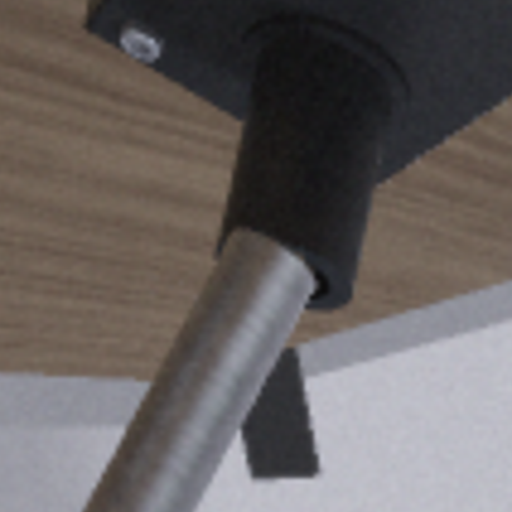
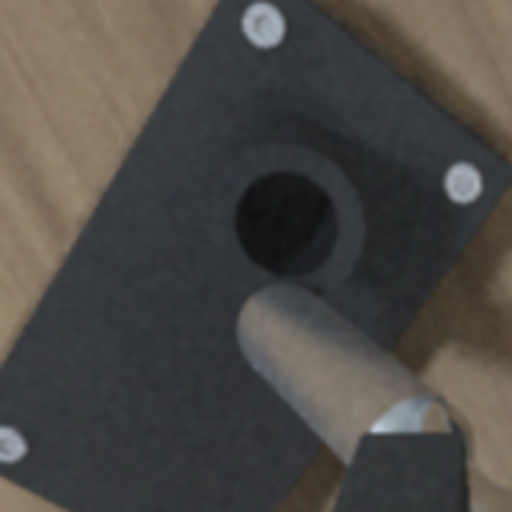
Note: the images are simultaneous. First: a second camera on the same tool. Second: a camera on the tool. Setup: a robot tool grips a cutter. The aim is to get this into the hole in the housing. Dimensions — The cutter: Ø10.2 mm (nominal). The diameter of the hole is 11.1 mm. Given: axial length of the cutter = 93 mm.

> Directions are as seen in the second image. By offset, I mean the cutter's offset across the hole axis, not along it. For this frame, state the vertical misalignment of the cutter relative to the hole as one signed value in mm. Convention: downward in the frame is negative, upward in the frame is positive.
-10.4 mm
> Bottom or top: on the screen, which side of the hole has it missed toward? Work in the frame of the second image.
bottom
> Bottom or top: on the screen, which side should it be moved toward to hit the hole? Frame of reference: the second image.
top
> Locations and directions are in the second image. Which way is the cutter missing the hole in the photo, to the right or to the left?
It's missing it to the left.
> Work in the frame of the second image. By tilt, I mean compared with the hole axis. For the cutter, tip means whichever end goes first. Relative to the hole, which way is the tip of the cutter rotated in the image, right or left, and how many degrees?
Left, 16 degrees
